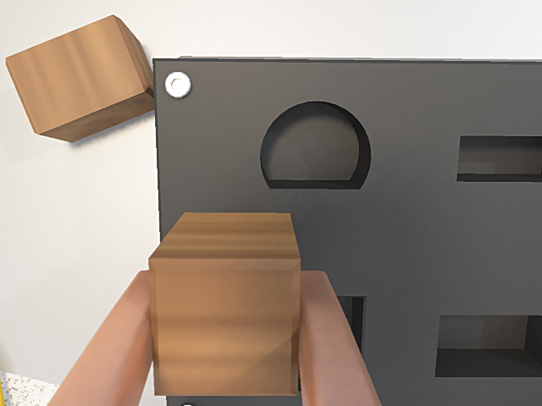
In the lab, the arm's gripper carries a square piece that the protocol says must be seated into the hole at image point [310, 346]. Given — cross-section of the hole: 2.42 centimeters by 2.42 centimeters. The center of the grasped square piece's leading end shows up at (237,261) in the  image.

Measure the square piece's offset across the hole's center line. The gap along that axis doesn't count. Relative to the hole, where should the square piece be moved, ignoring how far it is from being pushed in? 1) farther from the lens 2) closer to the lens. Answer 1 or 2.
1
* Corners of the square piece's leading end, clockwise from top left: (191,216), (283,217), (282,303), (193,303)
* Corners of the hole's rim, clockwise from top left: (259,297), (364,298), (359,392), (259,392)
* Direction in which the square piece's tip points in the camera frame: [-0.01, -0.20, 0.98]
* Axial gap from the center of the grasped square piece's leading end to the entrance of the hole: 8 mm
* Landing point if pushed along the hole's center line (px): (239,249)
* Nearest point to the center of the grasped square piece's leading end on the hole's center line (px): (314,364)
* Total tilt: 0 deg
